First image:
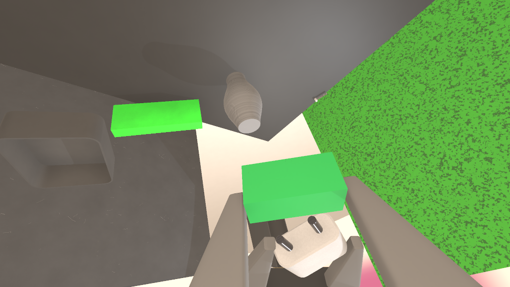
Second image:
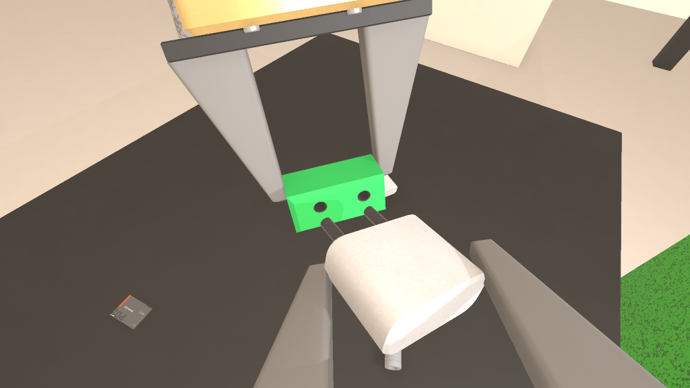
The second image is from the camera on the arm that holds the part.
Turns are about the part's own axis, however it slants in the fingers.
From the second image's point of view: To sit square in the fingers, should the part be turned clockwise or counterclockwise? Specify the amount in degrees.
Counterclockwise, 20°

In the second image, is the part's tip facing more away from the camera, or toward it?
Away
